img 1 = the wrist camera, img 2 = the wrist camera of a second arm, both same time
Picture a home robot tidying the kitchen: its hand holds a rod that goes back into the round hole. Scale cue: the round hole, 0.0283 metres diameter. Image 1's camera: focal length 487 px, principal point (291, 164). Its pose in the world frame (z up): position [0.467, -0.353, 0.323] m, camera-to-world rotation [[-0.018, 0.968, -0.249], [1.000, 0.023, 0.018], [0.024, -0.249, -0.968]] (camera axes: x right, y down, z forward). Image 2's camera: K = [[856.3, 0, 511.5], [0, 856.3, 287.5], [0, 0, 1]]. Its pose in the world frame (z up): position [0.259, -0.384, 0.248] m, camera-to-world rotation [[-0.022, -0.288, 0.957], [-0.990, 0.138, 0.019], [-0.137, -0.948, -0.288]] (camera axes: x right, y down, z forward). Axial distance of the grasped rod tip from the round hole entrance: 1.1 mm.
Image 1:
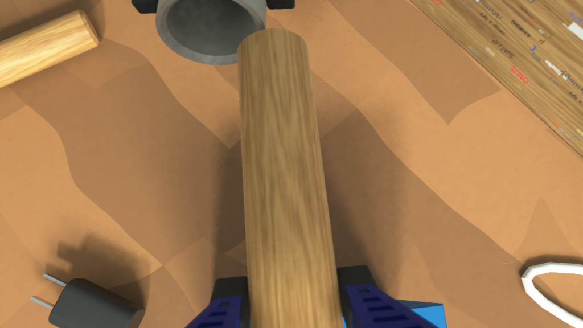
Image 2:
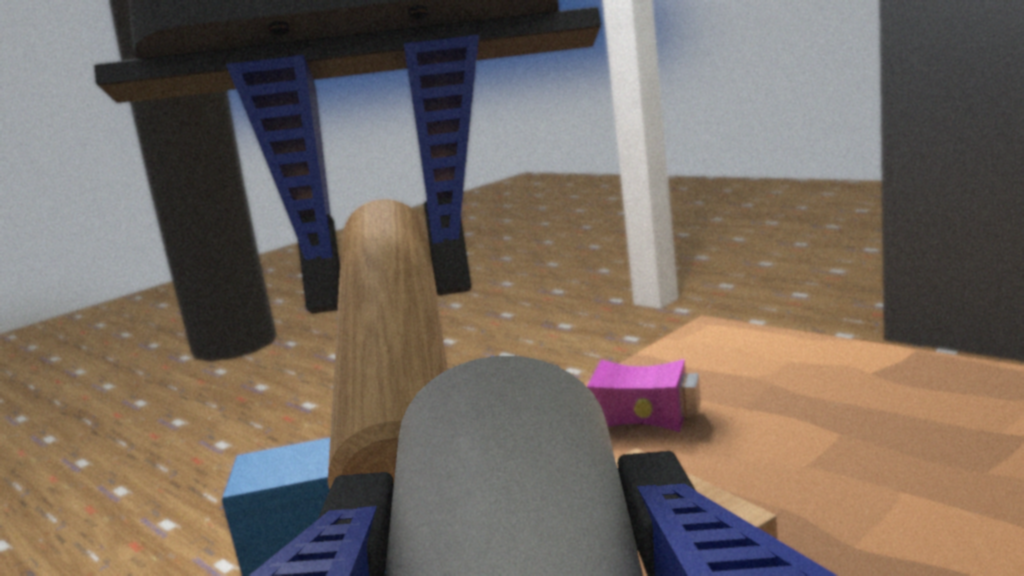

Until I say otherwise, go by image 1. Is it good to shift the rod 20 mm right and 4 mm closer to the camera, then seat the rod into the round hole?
No. That move goes the wrong way. Tilt the rod's rear end 6 degrees left, pivoting on its tip. Shift the rod 20 mm left and 4 mm closer to the camera. Then slide it straight in.
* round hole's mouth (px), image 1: (211, 31)
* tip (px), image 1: (272, 48)
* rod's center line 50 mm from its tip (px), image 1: (284, 187)
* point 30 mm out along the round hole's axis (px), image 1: (202, 111)
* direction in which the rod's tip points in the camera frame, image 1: [-0.09, -0.89, 0.44]
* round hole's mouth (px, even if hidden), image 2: (503, 443)
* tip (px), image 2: (396, 483)
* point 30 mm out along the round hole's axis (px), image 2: (496, 346)
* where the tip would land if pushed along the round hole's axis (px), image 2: (396, 487)
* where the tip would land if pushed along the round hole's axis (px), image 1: (272, 45)
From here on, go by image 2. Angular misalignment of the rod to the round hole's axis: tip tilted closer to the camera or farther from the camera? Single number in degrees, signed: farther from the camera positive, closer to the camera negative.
-1
